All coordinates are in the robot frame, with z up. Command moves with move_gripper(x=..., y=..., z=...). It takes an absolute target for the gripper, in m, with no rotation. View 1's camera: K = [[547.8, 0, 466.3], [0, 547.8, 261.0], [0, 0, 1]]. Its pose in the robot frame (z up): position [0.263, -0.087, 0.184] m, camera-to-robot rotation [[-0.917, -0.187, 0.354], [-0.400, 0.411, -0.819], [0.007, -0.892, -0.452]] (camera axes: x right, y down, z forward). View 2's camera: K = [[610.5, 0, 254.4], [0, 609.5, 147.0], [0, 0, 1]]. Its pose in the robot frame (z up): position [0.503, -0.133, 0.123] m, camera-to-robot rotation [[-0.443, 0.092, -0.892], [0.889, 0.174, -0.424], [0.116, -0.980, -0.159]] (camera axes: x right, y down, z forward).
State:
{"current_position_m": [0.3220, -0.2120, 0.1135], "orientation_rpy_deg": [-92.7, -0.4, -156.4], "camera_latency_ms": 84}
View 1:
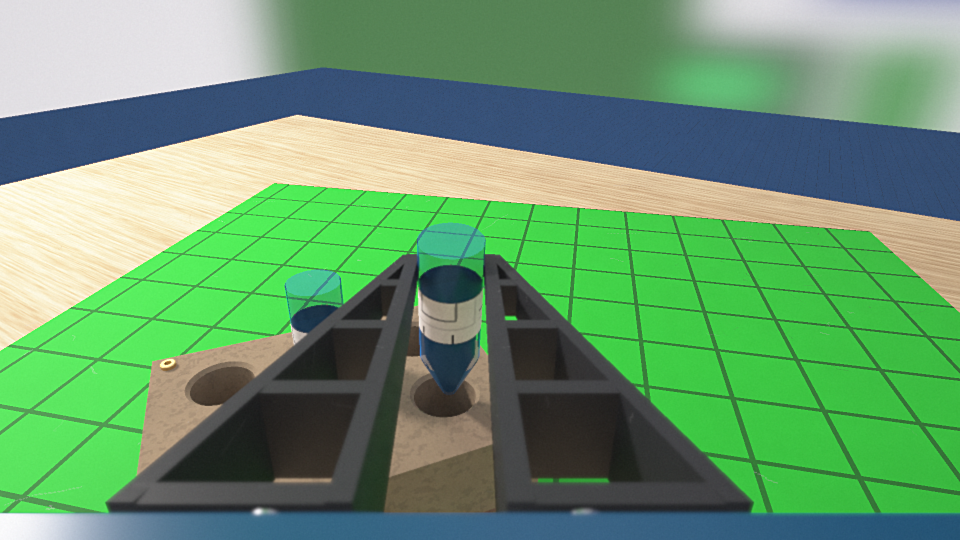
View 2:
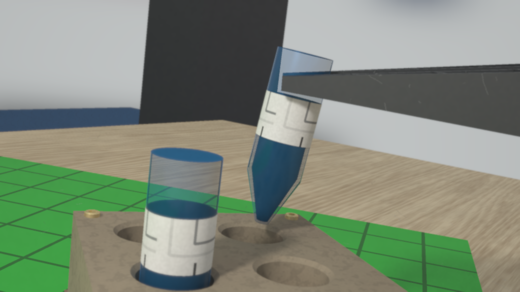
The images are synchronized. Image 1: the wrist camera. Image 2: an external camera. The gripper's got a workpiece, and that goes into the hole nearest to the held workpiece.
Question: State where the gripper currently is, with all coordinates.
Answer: [0.3220, -0.2120, 0.1135]
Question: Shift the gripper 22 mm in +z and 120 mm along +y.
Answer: move_gripper(x=0.3220, y=-0.0920, z=0.1355)
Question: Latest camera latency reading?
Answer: 84 ms
